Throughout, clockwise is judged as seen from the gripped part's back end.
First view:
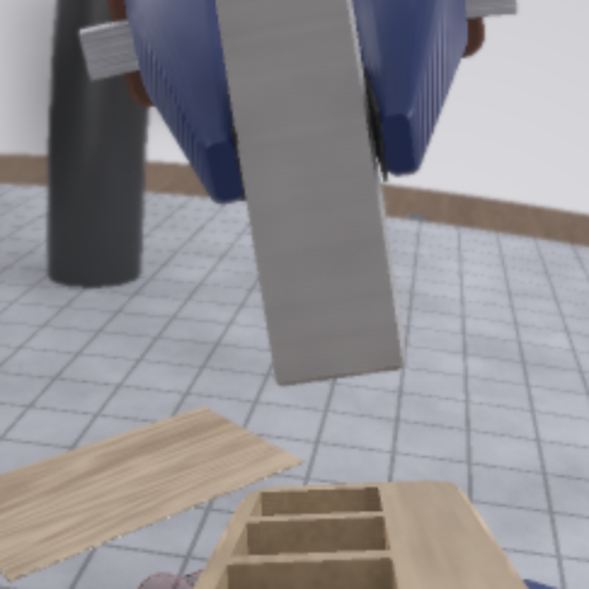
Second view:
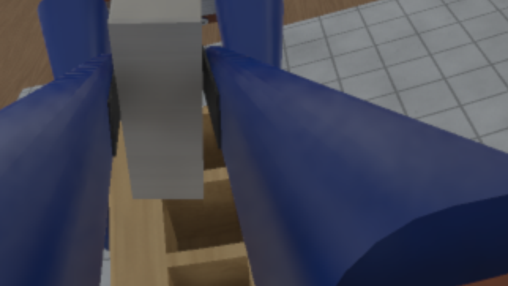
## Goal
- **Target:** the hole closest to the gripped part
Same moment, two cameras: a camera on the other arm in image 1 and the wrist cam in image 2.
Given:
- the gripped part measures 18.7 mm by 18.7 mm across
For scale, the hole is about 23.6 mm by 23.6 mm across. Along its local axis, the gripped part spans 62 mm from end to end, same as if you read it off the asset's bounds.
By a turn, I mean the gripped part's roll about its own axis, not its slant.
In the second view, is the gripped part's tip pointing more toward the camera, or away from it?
away
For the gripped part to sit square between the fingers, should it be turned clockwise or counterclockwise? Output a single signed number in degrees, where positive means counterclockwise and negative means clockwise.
5
